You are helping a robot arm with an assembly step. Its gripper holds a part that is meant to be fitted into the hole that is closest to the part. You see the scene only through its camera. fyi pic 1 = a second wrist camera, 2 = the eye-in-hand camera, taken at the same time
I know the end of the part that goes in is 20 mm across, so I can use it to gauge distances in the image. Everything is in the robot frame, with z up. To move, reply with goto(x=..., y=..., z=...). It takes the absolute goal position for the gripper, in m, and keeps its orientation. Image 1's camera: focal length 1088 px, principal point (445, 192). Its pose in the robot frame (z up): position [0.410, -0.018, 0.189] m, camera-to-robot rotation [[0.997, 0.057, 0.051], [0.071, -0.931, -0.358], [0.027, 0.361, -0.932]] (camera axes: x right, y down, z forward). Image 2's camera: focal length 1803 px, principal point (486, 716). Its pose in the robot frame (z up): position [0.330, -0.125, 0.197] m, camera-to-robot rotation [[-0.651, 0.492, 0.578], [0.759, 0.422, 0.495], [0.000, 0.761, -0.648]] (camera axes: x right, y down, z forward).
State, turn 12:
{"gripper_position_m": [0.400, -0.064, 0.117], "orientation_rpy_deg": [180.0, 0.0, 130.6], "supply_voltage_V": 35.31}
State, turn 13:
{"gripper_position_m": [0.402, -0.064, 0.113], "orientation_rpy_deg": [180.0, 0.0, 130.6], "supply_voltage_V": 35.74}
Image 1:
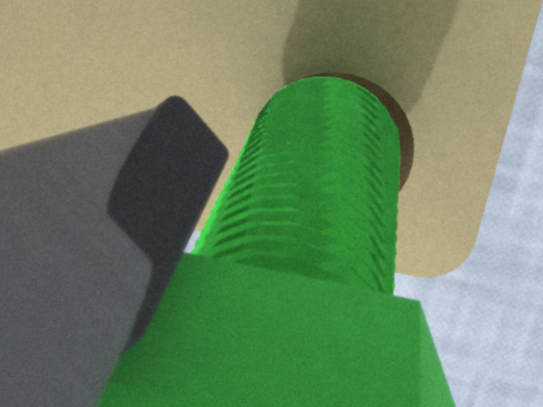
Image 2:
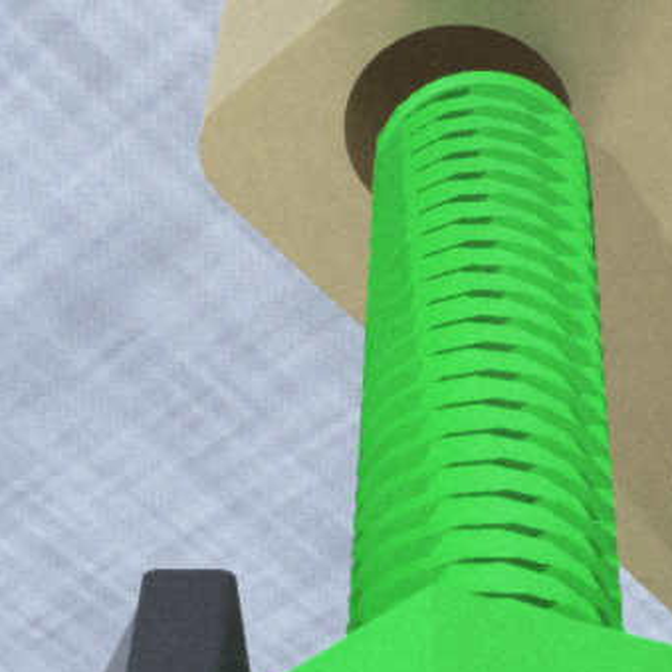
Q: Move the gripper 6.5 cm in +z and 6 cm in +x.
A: goto(x=0.462, y=-0.064, z=0.178)
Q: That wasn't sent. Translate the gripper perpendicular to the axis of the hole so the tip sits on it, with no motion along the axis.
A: goto(x=0.403, y=-0.066, z=0.113)
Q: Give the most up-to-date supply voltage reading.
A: 35.74 V
